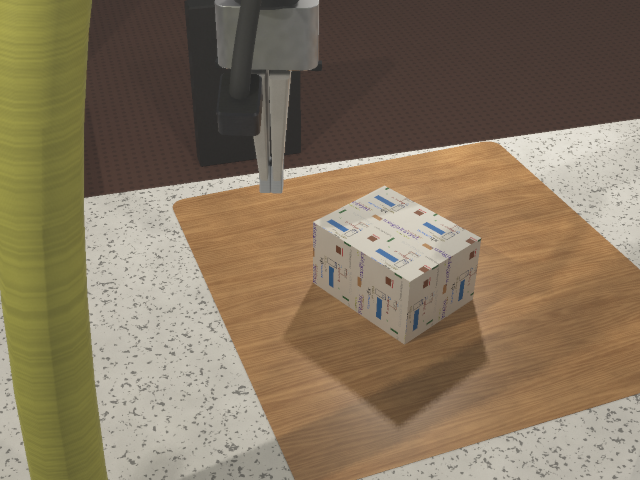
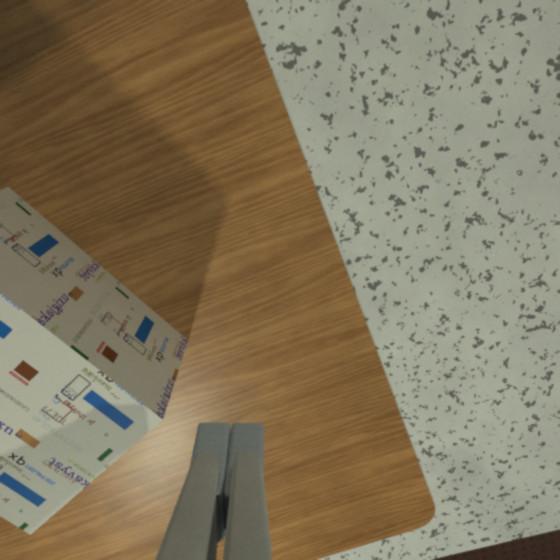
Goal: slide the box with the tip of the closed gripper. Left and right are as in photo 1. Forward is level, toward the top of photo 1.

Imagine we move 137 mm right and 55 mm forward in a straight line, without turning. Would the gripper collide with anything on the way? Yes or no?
No
